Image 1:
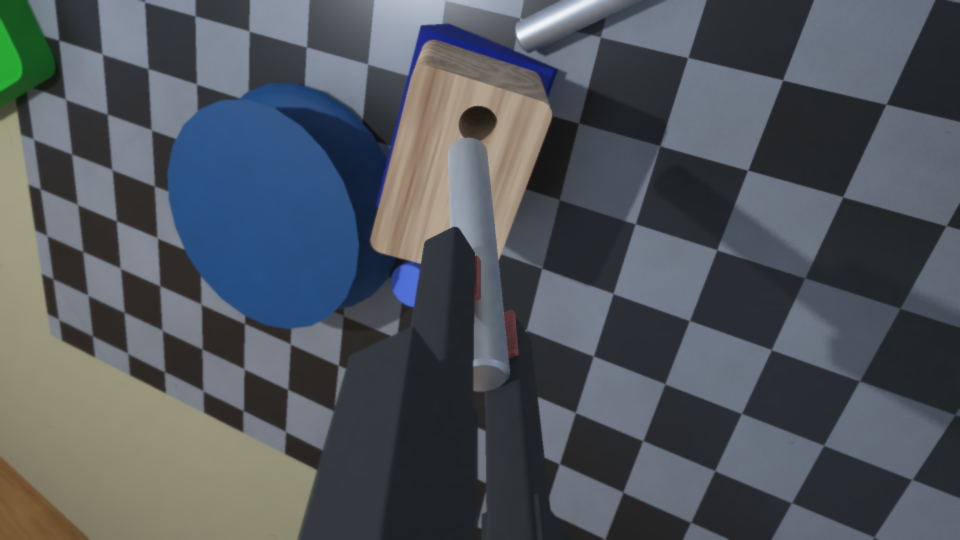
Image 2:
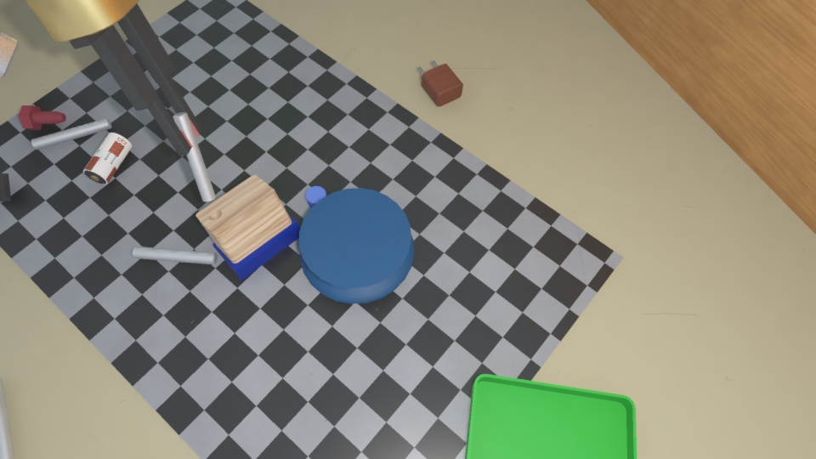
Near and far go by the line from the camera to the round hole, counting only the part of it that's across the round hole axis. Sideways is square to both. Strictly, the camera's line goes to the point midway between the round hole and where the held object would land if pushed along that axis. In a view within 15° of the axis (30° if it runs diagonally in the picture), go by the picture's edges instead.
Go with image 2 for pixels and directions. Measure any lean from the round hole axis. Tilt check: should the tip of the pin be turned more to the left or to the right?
right

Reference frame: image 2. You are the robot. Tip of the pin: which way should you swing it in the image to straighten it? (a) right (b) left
a

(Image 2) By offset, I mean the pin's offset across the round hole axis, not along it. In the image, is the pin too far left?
No

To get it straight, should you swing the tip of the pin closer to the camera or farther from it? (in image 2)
farther
